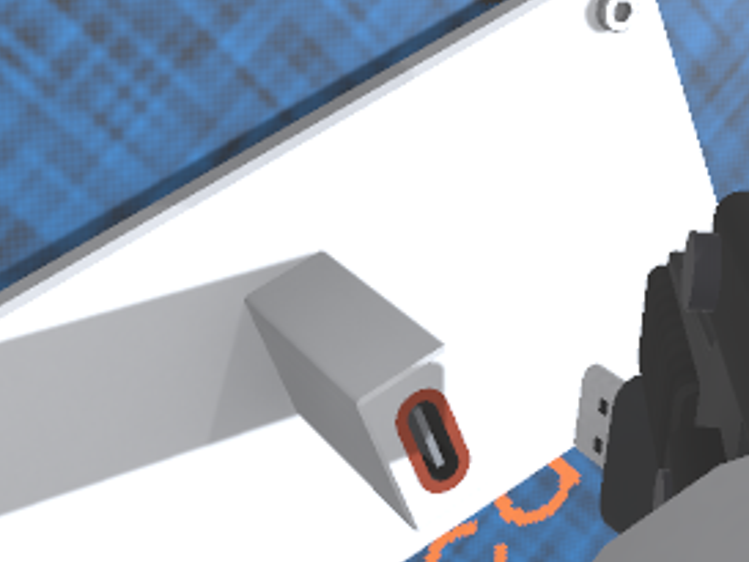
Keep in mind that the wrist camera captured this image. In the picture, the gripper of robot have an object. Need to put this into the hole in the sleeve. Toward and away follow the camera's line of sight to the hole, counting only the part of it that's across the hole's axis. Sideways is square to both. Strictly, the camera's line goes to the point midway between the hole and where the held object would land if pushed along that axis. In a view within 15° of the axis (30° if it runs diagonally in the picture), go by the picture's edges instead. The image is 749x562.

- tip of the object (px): (587, 405)
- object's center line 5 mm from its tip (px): (625, 432)
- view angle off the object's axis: 49°
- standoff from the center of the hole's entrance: 8.1 mm
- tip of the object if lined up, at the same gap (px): (479, 483)
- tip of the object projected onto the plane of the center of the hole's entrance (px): (536, 368)

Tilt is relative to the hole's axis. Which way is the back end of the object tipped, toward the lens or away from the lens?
Away from the lens

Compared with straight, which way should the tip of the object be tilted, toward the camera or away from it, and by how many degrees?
Away from the camera, 6°

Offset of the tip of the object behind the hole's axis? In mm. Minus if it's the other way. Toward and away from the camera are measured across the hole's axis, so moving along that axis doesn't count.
4.2

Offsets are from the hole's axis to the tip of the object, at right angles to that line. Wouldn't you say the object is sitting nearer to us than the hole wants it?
No

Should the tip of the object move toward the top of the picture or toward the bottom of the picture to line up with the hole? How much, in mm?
down, 10.8 mm

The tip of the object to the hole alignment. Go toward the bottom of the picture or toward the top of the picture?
down

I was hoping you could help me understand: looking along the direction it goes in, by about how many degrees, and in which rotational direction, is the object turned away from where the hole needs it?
25° clockwise

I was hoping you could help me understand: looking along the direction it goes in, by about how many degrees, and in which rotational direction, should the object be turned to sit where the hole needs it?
25° counterclockwise
